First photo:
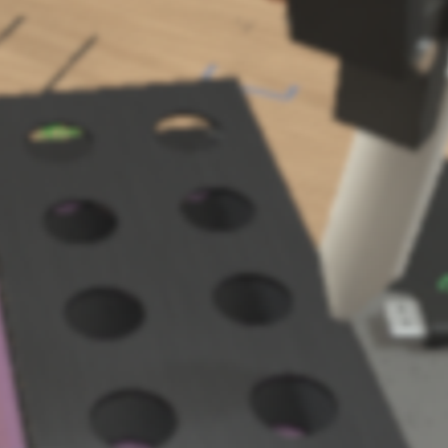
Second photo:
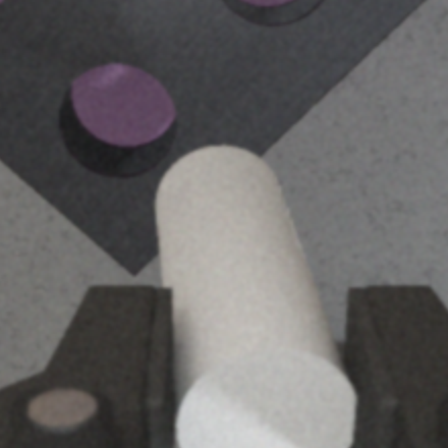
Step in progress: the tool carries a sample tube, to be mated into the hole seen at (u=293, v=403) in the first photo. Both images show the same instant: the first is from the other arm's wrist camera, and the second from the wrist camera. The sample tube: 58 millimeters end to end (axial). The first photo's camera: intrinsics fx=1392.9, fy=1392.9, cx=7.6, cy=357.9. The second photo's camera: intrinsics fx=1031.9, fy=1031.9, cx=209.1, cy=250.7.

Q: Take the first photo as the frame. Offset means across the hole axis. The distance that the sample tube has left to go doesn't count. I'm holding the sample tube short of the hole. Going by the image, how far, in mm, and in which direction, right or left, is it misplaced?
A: 6.0 mm, right
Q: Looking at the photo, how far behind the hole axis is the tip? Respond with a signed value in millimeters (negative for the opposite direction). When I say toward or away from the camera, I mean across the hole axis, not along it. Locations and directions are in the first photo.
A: 12.3
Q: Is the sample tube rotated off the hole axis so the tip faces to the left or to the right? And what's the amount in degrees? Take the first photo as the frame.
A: Left, 6 degrees
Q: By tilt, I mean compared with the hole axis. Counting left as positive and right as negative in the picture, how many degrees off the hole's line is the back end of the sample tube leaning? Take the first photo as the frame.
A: -6°
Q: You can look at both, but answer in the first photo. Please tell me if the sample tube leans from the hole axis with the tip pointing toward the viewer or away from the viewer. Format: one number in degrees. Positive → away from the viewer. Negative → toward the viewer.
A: -3
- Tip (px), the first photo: (342, 314)
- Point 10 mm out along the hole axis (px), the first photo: (300, 367)
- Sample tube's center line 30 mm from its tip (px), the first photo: (384, 189)
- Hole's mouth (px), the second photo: (117, 122)
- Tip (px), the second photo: (209, 160)
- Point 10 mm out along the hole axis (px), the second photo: (111, 143)
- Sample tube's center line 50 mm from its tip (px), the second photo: (255, 368)
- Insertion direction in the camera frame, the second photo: [0.00, -0.40, 0.92]
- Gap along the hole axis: 14.8 mm
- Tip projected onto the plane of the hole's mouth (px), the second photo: (209, 129)
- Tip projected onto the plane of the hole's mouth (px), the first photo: (331, 368)
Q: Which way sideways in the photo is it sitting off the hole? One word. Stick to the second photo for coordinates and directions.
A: right
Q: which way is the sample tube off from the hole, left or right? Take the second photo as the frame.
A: right
